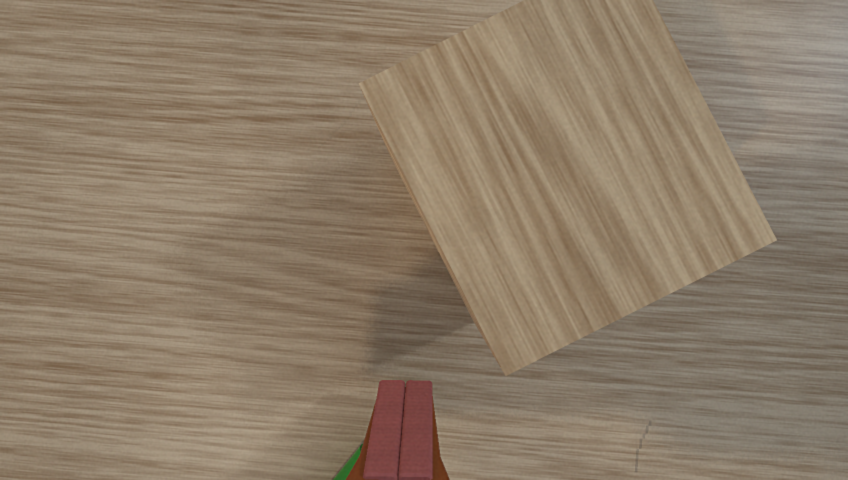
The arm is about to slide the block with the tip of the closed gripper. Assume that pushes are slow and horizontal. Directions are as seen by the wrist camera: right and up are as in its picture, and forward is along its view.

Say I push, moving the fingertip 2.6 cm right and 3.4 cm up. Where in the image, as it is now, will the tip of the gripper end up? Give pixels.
(503, 280)

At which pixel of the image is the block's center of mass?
(530, 184)

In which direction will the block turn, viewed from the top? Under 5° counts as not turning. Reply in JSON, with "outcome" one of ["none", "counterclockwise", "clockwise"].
{"outcome": "counterclockwise"}

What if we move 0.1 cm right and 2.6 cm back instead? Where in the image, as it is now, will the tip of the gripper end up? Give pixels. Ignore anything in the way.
(406, 444)

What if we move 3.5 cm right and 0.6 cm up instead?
(535, 386)

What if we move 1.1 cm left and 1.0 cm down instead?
(364, 446)
